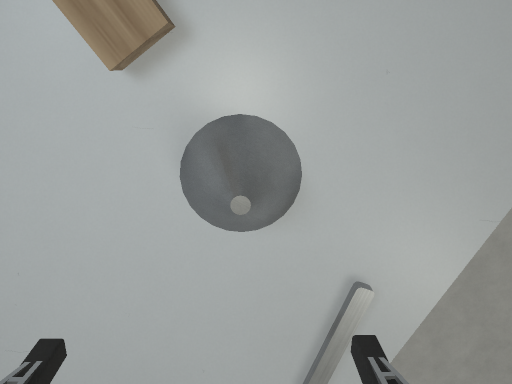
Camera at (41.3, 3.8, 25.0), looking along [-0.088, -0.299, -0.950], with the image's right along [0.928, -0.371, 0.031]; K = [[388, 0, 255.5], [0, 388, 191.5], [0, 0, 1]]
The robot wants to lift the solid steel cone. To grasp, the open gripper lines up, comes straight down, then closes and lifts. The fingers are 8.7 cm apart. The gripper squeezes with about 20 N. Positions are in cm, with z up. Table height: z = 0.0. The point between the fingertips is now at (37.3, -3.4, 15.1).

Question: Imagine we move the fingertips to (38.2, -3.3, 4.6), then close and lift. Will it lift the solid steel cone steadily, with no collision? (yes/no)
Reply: no

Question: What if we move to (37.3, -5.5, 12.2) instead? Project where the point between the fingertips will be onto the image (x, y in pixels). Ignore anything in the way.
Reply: (237, 336)
